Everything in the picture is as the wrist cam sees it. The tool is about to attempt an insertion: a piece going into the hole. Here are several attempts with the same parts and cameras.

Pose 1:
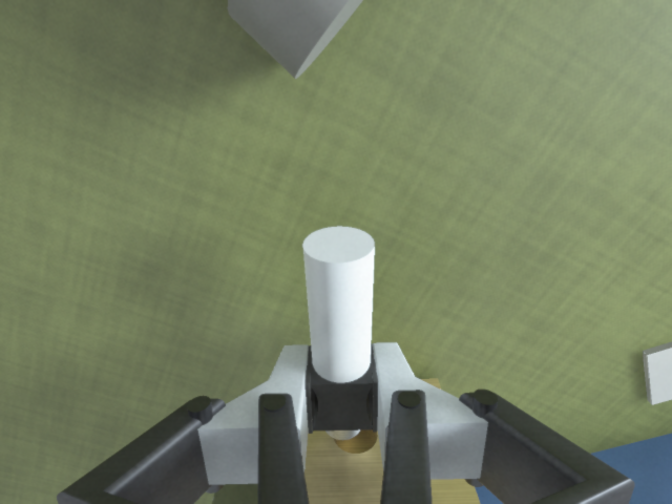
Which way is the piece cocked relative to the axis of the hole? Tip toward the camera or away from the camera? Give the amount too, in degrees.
6° away

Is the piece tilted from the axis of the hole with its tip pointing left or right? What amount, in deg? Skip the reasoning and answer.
0°

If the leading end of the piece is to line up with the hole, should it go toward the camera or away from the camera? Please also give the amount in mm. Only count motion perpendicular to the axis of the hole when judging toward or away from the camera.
0.9 mm toward

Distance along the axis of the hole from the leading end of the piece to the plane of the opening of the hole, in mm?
3.2 mm

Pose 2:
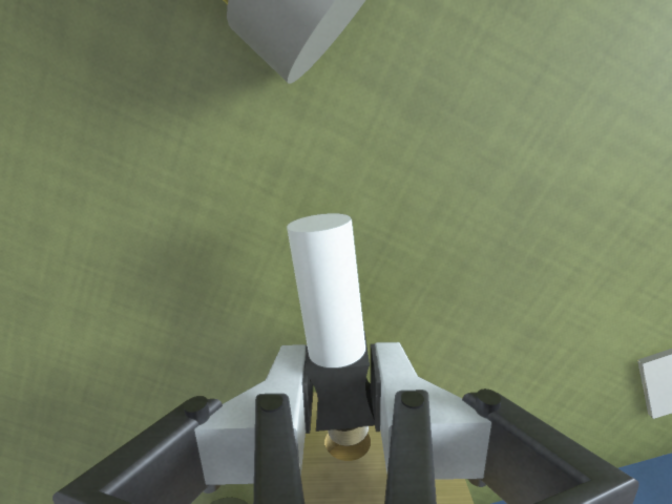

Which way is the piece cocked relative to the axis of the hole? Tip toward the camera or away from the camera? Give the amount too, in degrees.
0°

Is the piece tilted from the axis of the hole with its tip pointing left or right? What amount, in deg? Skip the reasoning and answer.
5° right

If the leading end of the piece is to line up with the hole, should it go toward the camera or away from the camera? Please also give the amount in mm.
0.3 mm away

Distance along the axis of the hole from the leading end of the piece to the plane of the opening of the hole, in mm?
4.4 mm

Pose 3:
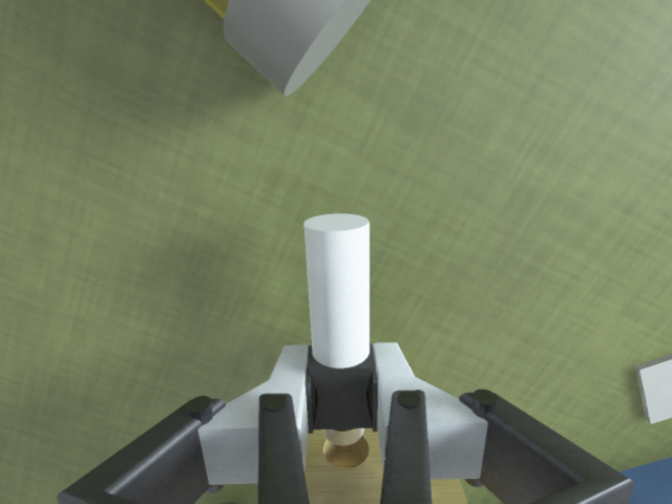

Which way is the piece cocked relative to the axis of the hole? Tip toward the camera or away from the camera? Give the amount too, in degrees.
0°

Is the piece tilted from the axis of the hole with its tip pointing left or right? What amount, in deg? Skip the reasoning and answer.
0°

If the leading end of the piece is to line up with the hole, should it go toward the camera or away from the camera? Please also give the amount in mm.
0.1 mm toward

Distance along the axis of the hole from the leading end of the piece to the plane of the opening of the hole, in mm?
6.7 mm

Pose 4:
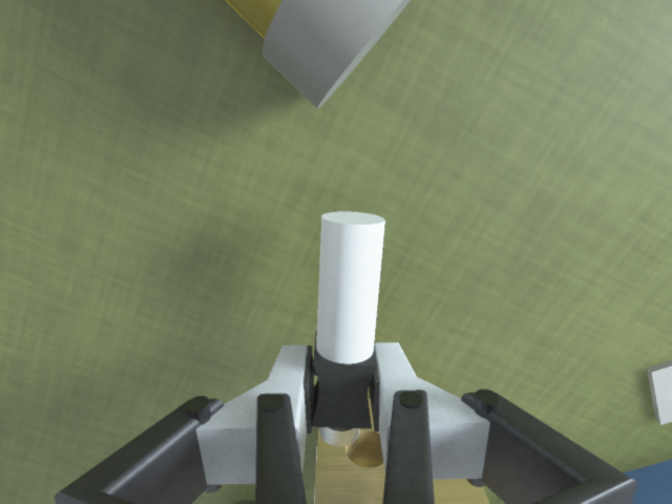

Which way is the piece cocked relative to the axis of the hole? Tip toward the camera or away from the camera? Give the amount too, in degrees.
4° toward

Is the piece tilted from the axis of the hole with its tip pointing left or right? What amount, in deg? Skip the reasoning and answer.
4° left

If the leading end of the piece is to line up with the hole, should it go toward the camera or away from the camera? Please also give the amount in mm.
3.3 mm away

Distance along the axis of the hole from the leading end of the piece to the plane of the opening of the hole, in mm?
9.7 mm

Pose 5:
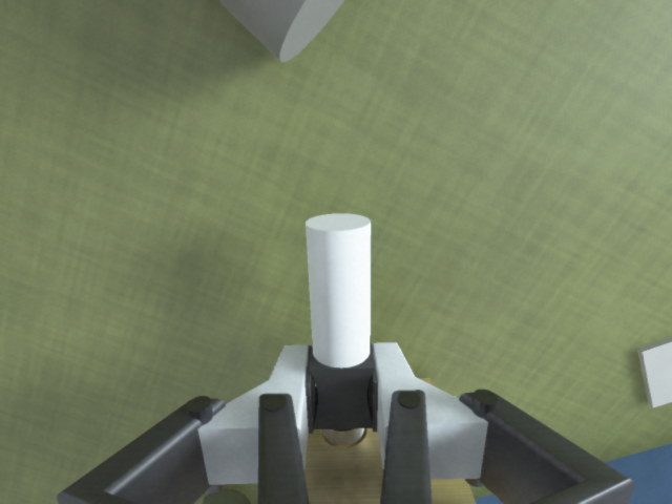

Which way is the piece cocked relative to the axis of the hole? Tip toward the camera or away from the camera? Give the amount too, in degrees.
0°

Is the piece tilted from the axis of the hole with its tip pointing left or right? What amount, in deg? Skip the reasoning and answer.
0°

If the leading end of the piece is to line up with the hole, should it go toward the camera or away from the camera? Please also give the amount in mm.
0.4 mm away

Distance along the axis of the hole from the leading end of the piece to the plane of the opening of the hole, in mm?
0.2 mm

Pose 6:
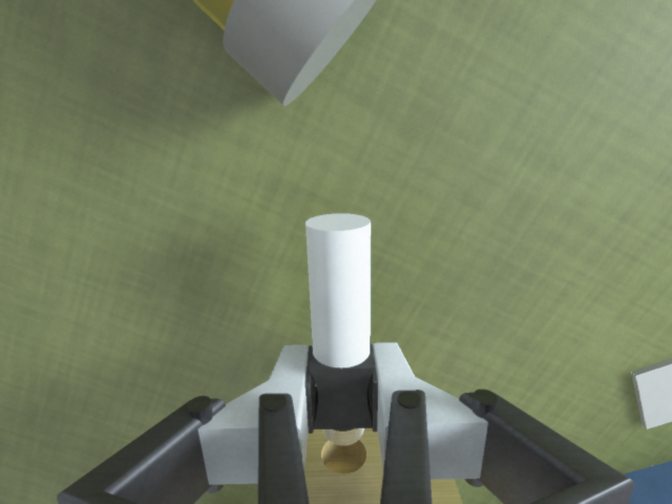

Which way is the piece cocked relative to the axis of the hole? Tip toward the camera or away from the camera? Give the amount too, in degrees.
0°

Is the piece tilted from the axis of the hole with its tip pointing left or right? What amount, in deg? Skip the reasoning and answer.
0°

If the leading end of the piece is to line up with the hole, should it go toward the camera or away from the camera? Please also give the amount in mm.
0.0 mm

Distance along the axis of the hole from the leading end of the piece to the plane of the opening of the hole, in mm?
8.5 mm

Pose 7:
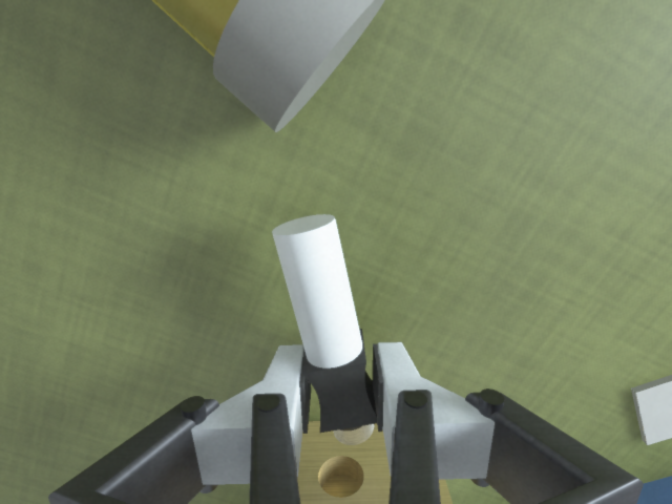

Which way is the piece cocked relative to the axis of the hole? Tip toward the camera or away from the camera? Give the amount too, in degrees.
1° toward

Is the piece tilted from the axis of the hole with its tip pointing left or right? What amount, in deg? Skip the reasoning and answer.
10° right

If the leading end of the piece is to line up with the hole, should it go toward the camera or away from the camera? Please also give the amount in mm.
2.5 mm toward

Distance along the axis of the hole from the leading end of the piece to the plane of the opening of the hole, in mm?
13.8 mm

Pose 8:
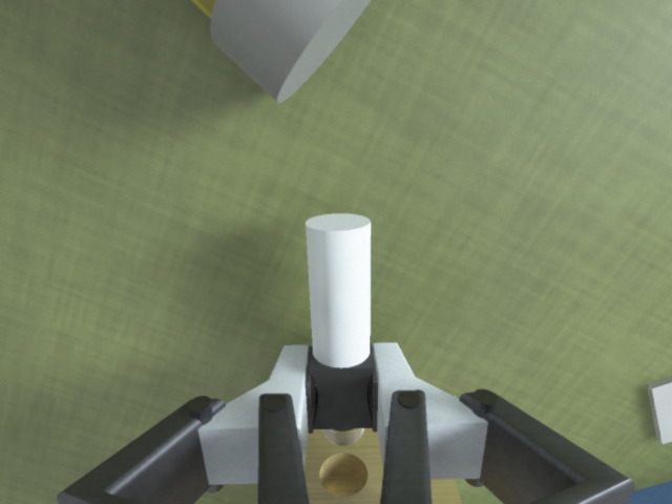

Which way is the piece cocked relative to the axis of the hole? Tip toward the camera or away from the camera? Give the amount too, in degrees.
0°

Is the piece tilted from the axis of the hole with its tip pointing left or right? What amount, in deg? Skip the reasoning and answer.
0°

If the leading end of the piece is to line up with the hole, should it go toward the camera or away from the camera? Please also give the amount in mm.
6.5 mm toward

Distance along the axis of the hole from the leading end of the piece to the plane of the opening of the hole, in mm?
8.2 mm
